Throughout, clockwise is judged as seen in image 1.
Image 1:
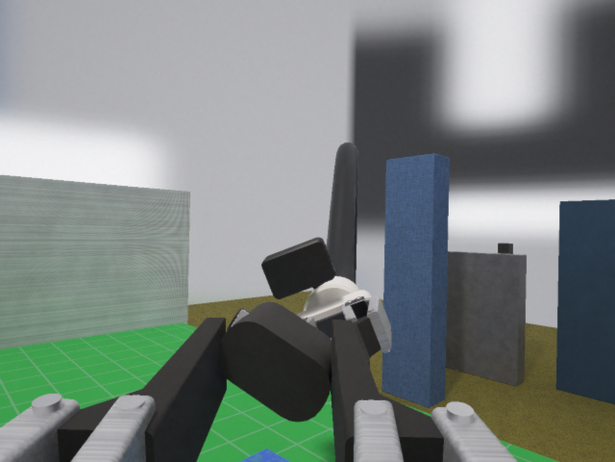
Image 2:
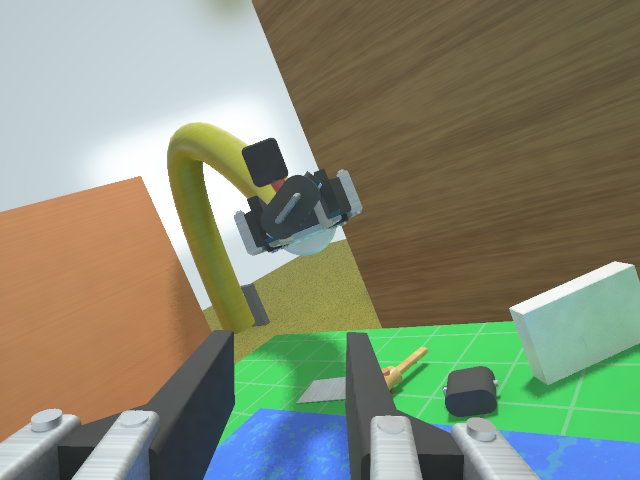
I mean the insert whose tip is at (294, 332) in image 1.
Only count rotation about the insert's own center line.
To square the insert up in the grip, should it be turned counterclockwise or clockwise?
Counterclockwise
